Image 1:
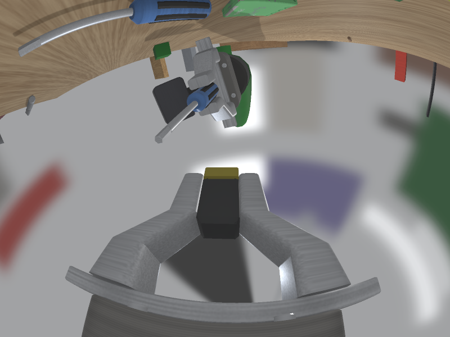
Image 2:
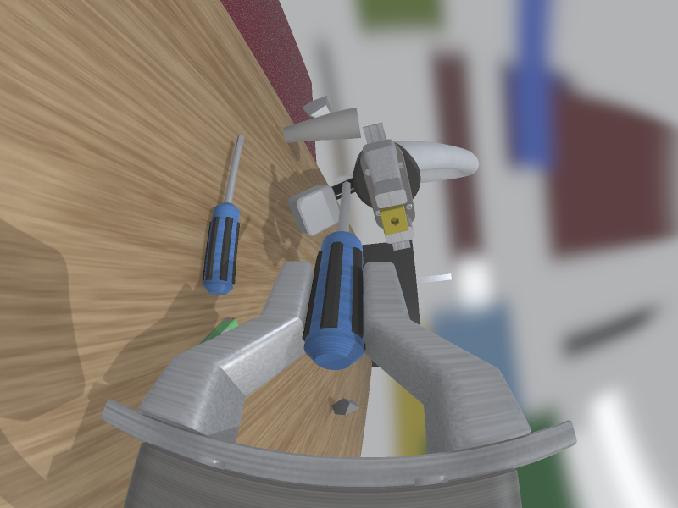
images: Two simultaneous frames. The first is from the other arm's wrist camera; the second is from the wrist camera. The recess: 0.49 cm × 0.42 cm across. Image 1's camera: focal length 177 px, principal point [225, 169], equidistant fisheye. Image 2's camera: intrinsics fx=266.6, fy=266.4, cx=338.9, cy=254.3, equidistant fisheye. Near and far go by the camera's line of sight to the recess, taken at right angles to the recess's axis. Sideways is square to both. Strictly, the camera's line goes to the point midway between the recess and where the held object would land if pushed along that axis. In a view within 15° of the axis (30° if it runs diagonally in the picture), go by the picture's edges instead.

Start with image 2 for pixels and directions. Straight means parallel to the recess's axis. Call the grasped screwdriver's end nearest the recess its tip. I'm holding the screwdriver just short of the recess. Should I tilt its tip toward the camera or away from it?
Away from the camera.
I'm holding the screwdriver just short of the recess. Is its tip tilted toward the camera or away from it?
Toward the camera.
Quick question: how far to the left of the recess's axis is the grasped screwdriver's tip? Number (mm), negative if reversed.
25.4
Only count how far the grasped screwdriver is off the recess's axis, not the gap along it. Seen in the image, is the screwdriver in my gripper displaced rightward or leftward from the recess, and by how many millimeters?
Leftward, 25.4 mm
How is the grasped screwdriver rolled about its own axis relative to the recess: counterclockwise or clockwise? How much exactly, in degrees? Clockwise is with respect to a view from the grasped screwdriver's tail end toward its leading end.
Can't tell exactly from this view: probably between 32.0° clockwise and 1.0° clockwise. I'd look again from closer, or from another side.
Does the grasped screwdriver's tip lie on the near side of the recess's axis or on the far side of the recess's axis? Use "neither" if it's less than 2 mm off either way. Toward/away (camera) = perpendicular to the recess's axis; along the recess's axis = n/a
near side
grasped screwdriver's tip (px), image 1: [158, 140]
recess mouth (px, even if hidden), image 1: [222, 178]
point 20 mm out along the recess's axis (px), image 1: [224, 154]
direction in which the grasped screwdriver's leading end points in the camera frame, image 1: [-0.17, 0.61, -0.77]
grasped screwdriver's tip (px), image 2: [346, 184]
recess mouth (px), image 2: [394, 221]
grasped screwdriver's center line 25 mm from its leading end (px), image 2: [345, 207]
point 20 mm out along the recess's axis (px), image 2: [397, 238]
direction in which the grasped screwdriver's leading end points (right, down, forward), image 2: [0.05, -0.62, 0.78]
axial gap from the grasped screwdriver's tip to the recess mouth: 2.8 mm
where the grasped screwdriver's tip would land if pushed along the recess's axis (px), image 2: [347, 183]
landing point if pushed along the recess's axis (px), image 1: [156, 143]
